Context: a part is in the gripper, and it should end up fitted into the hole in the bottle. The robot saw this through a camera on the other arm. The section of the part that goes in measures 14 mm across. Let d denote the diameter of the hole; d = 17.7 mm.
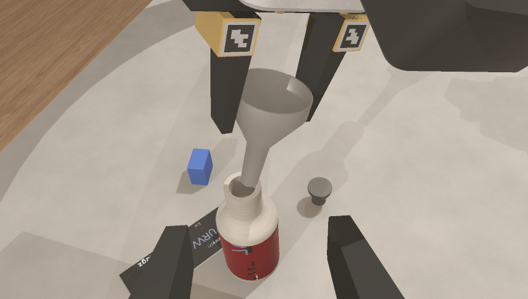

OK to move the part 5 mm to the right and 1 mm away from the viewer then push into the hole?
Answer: Not yet. That move goes the wrong way. Swing the part's rear end 16° to the left and 7° toward the viewer, pivoting on its lower end. Move the part 5 mm to the left and 1 mm away from the viewer. Then push it straight in.
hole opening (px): (242, 186)
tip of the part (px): (249, 180)
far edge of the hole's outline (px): (240, 175)
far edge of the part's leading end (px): (247, 174)
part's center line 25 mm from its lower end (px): (256, 150)
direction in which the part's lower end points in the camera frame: [-0.21, 0.75, 0.62]
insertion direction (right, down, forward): [0.04, 0.66, 0.75]
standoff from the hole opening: 7 mm
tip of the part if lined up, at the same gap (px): (241, 180)
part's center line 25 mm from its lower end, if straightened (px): (245, 154)
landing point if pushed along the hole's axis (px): (249, 186)
